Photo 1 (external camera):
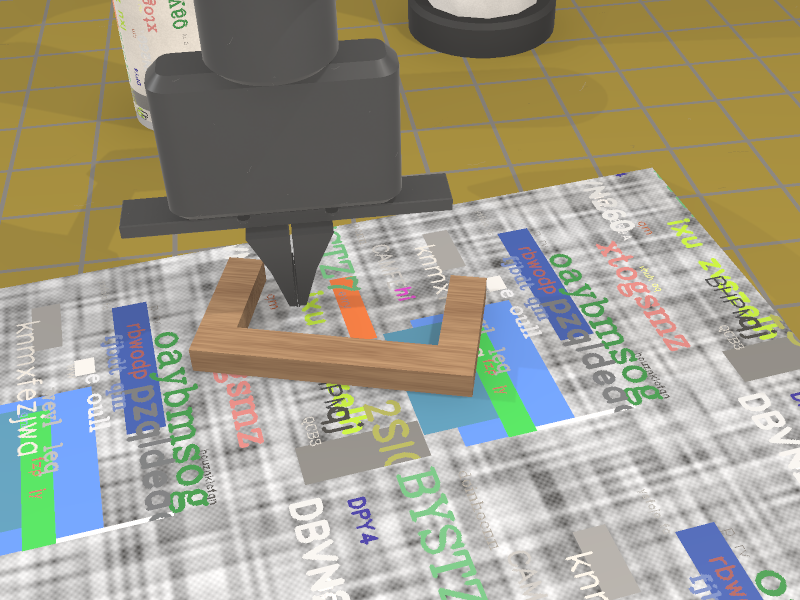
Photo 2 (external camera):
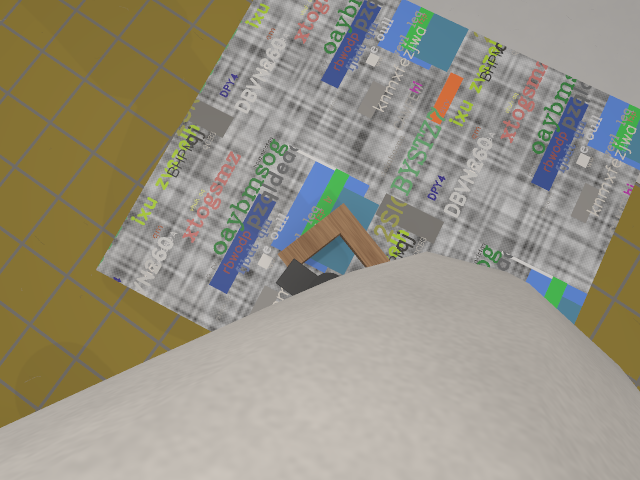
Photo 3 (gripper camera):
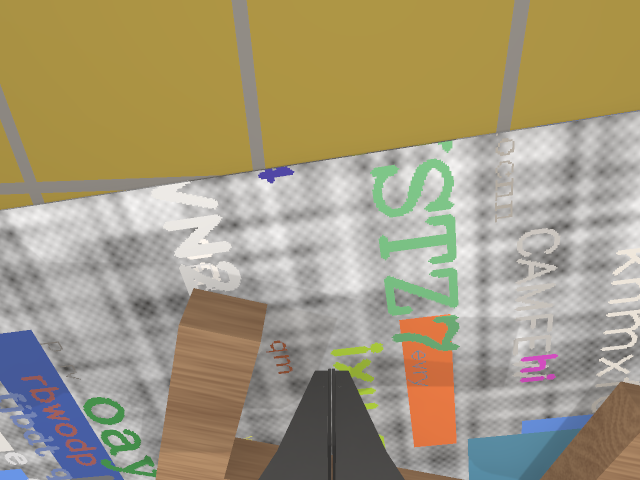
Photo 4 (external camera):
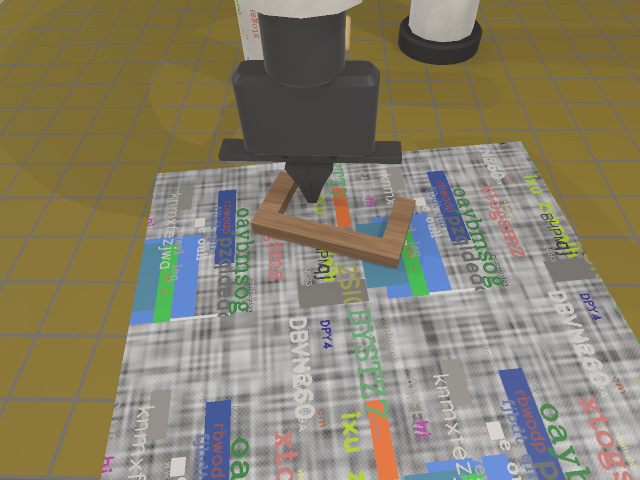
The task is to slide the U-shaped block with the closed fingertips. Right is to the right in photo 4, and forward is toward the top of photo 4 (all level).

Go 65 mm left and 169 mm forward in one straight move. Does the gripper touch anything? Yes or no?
Yes
